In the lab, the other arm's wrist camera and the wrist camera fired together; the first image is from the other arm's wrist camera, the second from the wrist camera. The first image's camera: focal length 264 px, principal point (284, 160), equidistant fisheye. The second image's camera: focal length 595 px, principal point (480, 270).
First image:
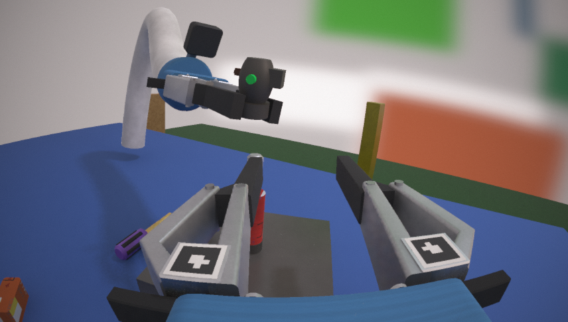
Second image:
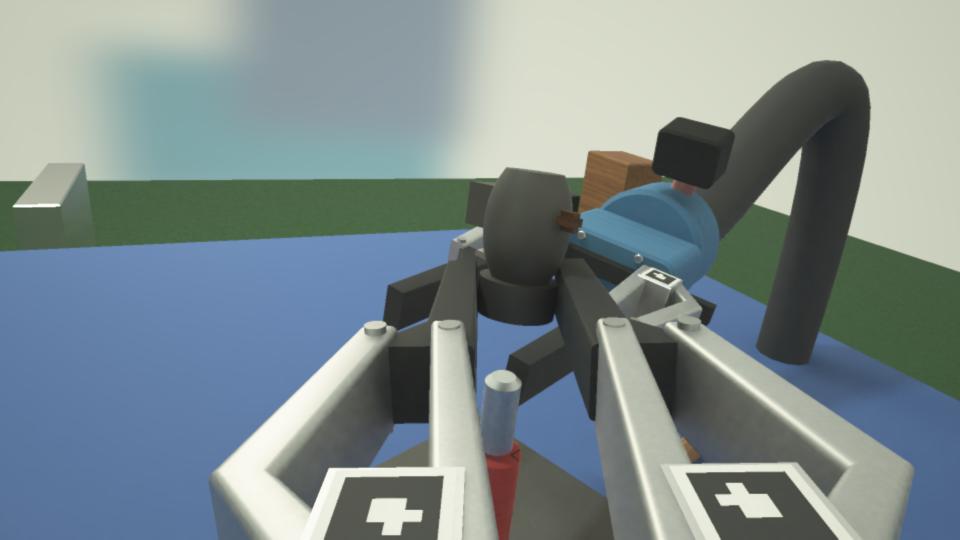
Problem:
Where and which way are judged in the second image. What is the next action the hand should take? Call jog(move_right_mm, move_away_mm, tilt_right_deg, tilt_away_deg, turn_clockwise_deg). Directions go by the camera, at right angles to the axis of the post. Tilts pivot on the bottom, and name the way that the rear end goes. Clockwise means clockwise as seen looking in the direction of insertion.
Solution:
jog(-0.6, 9.5, -1, -9, 0)
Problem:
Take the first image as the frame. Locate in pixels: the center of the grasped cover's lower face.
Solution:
(251, 115)
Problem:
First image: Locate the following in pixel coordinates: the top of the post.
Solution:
(255, 154)
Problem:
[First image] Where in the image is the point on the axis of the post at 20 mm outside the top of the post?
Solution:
(257, 127)
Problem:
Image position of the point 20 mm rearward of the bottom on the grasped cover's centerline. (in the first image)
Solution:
(255, 88)
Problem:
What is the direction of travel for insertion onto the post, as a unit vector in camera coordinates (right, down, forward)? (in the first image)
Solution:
[-0.09, 0.96, 0.28]
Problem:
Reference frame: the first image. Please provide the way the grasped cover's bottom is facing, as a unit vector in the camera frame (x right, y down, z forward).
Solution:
[-0.15, 0.90, 0.41]
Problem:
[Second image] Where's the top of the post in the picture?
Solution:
(503, 376)
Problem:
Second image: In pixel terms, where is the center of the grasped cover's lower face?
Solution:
(514, 313)
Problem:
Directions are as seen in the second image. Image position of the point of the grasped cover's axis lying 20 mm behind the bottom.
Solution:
(524, 246)
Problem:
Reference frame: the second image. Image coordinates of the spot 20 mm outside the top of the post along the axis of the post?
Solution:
(511, 320)
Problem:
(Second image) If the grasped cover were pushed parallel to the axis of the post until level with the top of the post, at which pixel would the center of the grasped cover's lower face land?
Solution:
(503, 392)
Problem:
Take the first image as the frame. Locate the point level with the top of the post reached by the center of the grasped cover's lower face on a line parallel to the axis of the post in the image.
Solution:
(249, 151)
